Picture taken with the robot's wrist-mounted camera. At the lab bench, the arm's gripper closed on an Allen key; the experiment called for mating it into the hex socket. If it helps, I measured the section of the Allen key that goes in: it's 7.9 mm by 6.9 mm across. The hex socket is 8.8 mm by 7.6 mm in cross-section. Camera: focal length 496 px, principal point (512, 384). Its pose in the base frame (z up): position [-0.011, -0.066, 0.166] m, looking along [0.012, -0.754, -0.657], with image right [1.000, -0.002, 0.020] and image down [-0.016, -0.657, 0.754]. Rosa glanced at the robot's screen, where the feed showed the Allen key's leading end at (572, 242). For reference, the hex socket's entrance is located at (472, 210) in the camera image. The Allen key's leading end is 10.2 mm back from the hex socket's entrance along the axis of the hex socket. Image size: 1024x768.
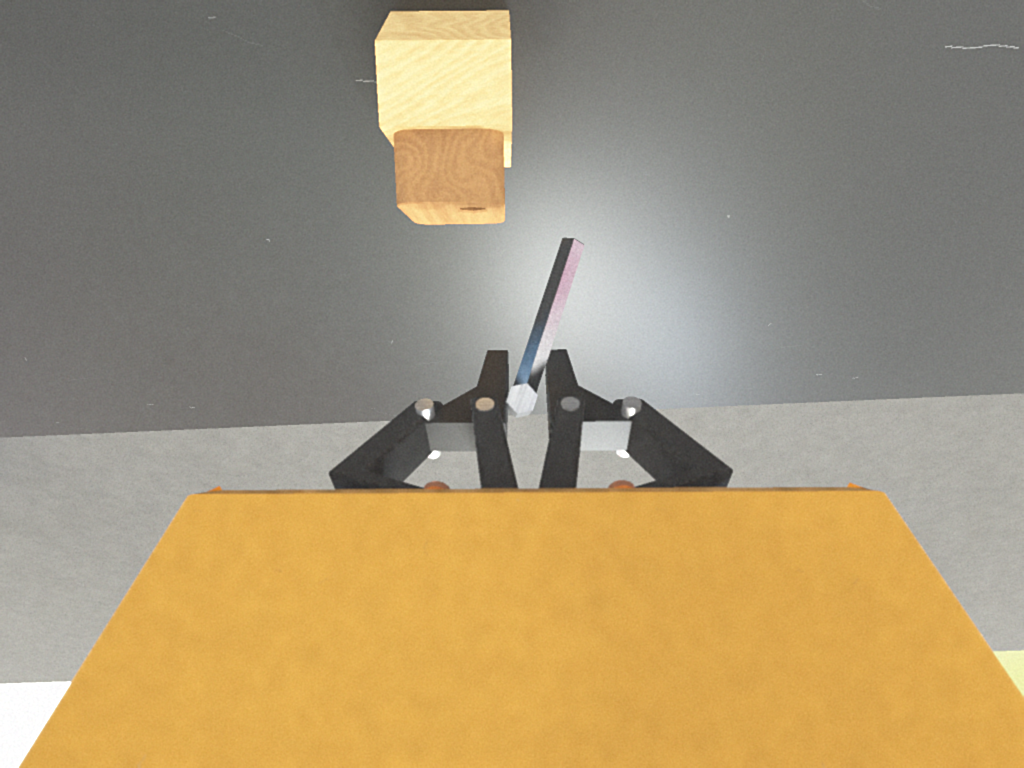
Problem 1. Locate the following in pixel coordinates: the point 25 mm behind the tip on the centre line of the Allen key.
(547, 321)
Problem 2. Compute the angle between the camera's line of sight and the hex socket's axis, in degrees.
80
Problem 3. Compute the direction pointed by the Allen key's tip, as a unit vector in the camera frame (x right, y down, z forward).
[0.31, -0.94, 0.12]
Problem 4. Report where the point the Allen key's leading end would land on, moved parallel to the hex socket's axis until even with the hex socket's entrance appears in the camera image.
(573, 207)
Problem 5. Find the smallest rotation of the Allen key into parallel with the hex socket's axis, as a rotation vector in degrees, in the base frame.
[15, 13, 15]
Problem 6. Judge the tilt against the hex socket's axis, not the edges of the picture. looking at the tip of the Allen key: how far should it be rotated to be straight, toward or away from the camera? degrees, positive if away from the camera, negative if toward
-16°
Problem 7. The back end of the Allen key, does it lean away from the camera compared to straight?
No
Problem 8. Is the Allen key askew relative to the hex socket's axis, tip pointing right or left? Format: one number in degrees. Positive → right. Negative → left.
19
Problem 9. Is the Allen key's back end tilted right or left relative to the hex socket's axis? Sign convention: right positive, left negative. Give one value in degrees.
-19
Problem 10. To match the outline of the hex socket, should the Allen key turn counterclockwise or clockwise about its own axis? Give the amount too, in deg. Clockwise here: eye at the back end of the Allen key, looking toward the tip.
2° clockwise
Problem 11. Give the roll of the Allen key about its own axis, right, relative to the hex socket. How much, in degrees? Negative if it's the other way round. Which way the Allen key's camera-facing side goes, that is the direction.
-2
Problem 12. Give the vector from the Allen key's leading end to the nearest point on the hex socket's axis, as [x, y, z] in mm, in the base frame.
[-29.6, -1.7, -2.1]
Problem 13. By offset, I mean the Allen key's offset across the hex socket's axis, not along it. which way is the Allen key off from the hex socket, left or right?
right
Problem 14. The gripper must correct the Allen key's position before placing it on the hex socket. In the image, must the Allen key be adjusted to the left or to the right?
To the left
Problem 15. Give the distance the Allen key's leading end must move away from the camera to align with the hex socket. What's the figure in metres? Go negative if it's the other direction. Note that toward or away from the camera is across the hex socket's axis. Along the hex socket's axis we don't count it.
0.0016
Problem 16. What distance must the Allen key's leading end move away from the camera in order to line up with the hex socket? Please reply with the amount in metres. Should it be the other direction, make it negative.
0.0016
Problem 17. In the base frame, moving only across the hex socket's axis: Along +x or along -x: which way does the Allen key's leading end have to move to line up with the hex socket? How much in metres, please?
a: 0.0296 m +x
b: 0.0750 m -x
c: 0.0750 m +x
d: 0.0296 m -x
d
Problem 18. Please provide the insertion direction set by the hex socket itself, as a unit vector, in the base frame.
[0.00, 0.77, -0.64]
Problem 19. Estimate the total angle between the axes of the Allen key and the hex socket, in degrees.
25
